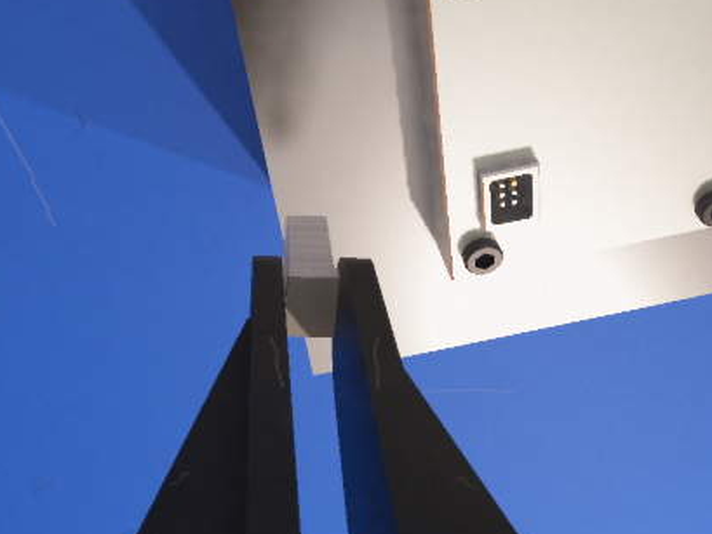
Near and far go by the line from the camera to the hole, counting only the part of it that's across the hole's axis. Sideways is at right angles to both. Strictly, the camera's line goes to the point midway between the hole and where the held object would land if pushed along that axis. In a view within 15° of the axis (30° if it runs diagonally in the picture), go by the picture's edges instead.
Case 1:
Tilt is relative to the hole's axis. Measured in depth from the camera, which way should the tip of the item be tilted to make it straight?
Toward the camera
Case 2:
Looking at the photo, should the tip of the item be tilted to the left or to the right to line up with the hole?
To the left.
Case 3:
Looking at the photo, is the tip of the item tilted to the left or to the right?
To the right.
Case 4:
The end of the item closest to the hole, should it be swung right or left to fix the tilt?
It should be swung left.
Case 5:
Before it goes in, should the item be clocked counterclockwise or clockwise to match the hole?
counterclockwise
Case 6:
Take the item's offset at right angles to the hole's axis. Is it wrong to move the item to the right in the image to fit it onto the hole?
No
